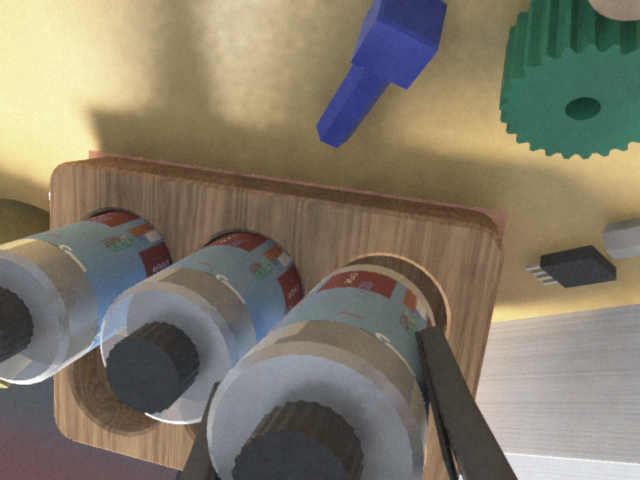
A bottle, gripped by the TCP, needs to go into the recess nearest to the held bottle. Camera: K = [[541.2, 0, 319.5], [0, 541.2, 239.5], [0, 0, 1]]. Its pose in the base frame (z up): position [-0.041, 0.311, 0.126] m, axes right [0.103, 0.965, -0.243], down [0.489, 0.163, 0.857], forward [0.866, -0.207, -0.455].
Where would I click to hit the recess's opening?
x=381, y=318
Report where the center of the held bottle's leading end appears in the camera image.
x=367, y=328
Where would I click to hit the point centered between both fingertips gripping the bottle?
x=331, y=376
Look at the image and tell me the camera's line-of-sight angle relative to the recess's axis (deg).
23
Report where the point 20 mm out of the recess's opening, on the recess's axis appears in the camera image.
x=373, y=338
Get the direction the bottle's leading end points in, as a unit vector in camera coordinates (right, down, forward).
[0.24, -0.16, 0.96]
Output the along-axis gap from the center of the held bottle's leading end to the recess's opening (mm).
21.7
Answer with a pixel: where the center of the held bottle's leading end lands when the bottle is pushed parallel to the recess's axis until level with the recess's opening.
x=376, y=306
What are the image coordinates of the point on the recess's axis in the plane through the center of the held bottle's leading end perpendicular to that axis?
x=373, y=340
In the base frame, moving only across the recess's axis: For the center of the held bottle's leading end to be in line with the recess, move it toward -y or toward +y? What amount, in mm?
2.4 mm +y
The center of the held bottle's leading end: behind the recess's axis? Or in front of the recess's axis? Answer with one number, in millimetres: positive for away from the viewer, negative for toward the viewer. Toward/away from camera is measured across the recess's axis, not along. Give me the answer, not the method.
-3.6
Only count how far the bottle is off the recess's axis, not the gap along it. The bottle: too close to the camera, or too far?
Too close
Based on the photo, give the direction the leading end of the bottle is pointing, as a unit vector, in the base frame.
[0.78, 0.00, -0.63]
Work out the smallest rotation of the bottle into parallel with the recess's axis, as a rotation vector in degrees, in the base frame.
[0, 4, 0]
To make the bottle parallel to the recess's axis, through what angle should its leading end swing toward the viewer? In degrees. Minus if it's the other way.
4
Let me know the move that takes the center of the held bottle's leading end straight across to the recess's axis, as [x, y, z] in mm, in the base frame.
[2.8, 2.4, 3.0]
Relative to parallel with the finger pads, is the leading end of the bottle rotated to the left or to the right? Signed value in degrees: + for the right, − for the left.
6
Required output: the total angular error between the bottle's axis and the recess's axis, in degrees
4
